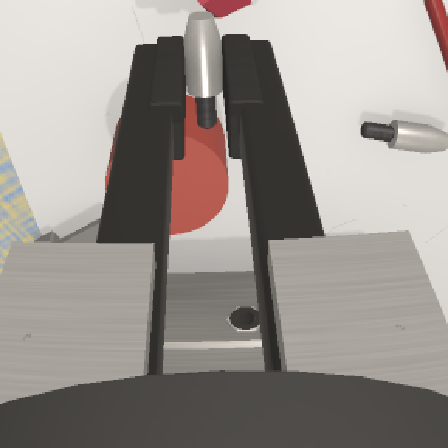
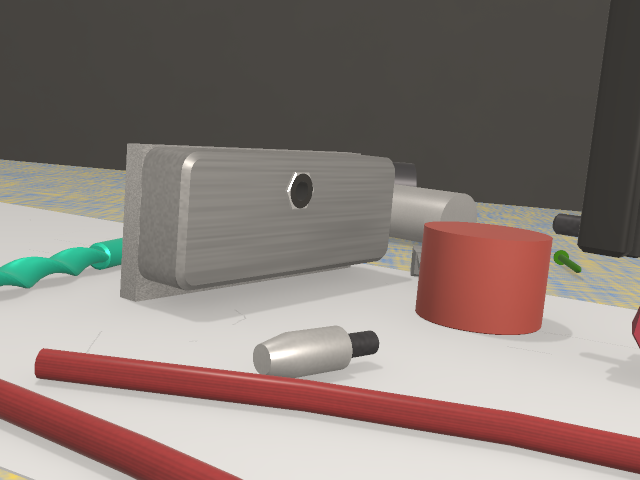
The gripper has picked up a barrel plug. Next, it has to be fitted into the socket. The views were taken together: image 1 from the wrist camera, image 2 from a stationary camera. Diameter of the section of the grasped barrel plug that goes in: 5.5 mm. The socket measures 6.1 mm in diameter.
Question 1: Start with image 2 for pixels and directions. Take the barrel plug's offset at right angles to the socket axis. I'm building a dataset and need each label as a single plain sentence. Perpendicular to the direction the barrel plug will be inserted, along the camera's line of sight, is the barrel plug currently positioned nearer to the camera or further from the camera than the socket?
It is positioned further from the camera.
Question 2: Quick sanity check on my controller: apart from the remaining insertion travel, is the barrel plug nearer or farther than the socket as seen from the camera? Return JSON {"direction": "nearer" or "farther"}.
{"direction": "farther"}
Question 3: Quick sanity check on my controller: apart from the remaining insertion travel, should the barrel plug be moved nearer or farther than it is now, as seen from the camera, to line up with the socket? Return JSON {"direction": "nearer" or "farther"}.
{"direction": "nearer"}
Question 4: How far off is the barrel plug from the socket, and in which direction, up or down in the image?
1.6 mm up
